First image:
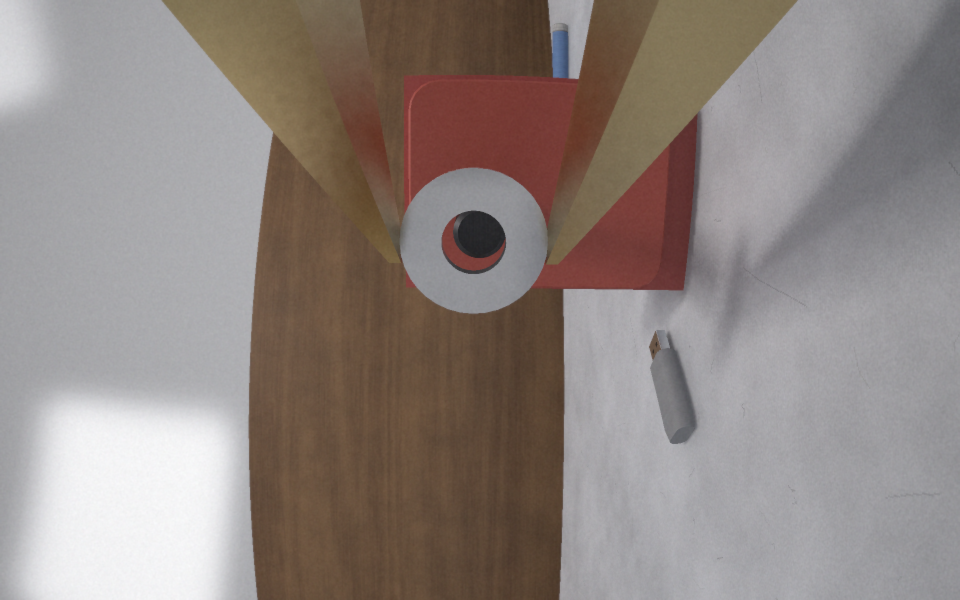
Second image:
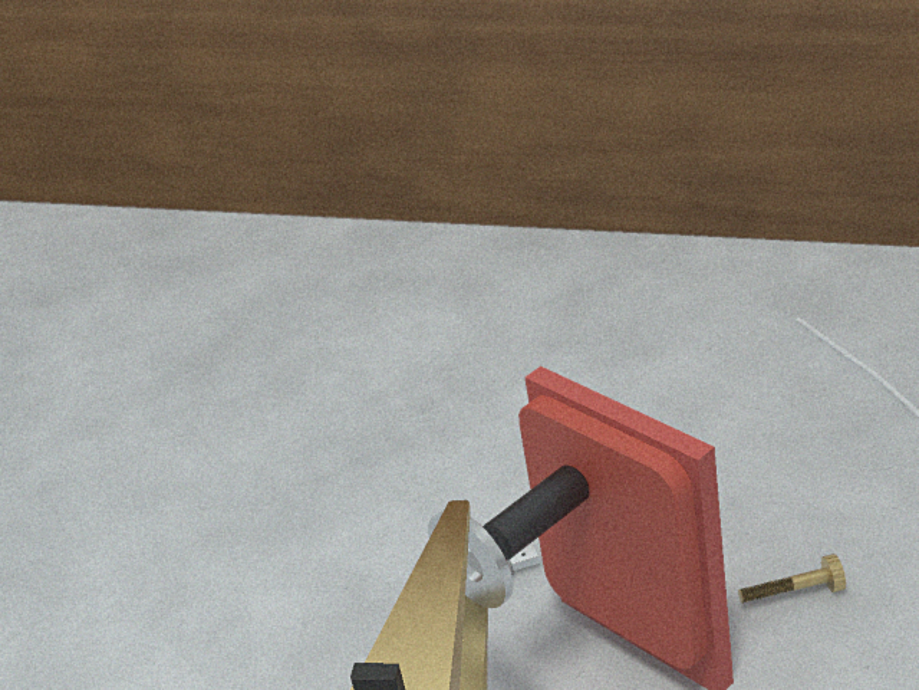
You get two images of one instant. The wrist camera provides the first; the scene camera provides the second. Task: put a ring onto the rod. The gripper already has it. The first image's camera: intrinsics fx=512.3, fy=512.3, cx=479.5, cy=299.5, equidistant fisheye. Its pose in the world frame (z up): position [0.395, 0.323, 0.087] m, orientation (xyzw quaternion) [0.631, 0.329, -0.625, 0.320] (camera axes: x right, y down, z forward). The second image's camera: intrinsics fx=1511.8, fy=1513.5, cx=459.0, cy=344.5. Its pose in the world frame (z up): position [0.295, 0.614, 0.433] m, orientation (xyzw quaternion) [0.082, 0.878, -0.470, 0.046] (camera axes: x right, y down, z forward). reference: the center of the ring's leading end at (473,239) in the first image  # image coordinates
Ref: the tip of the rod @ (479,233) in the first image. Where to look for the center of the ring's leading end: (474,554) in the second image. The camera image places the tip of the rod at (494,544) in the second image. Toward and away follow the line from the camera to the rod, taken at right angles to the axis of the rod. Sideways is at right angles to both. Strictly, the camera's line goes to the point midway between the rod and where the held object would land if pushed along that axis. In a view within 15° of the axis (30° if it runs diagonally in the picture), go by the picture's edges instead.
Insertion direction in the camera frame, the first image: [-0.01, -0.30, 0.95]
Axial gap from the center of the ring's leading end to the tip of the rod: 9.1 mm
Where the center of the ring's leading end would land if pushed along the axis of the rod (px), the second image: (493,540)
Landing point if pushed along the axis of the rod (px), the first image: (473,233)
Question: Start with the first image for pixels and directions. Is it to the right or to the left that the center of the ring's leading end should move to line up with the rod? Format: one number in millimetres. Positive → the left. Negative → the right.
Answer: -1.6
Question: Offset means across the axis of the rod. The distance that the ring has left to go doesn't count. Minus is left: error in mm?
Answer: -1.6 mm
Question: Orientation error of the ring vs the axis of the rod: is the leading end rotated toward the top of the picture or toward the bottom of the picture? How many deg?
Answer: 0°
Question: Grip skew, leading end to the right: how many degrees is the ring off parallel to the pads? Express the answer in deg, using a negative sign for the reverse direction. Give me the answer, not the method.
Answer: 0
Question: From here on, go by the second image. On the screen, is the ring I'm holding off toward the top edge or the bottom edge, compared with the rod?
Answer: top
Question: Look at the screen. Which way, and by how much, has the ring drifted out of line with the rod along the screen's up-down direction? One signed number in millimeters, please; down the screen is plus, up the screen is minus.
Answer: -1.2 mm
